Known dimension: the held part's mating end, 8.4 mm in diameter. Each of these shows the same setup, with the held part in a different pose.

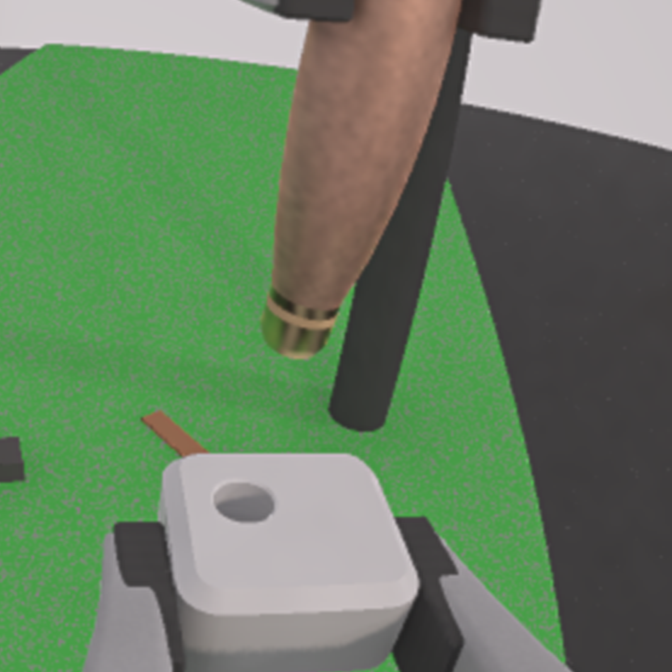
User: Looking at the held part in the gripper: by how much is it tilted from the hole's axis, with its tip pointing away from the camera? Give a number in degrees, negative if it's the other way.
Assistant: 0

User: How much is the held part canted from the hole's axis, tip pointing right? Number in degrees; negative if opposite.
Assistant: -7

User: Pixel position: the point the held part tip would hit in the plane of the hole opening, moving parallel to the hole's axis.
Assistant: (254, 520)

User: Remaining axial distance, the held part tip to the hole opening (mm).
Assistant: 28.5 mm

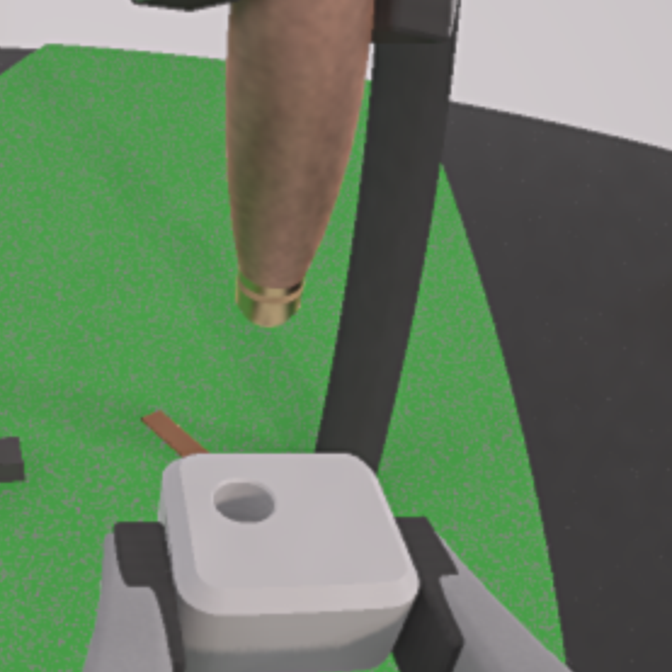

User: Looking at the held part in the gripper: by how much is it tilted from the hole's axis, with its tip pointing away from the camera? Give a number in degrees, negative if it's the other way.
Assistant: +15

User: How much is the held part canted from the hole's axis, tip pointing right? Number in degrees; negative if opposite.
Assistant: 0

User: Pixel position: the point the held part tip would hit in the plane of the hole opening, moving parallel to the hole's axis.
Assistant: (238, 474)

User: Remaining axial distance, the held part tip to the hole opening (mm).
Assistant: 27.5 mm

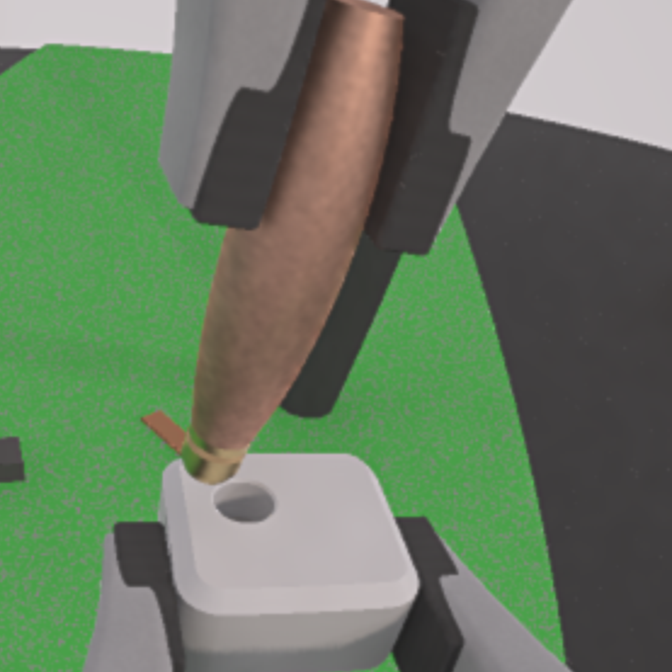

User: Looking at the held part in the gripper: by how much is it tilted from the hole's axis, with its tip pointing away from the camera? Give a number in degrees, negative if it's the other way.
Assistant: +2

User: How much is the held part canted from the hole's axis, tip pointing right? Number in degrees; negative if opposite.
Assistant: -10

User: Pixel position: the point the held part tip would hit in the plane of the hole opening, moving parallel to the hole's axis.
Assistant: (201, 498)

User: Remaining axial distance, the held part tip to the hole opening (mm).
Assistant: 5.7 mm
